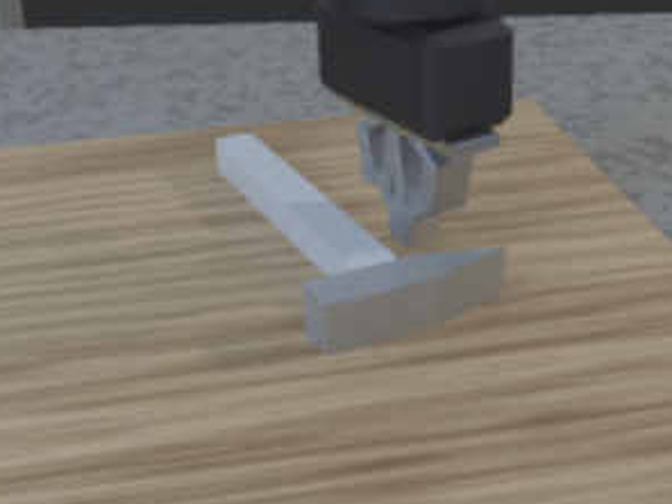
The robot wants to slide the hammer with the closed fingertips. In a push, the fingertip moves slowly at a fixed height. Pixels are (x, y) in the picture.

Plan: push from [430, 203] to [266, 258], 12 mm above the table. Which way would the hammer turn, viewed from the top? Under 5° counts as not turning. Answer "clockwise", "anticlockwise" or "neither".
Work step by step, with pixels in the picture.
In the picture, it goes mostly left.
The center of mass is at [381, 286].
The push's line passes above the center of mass.
Pushing left, above the center of mass, turns it counterclockwise.
Answer: anticlockwise
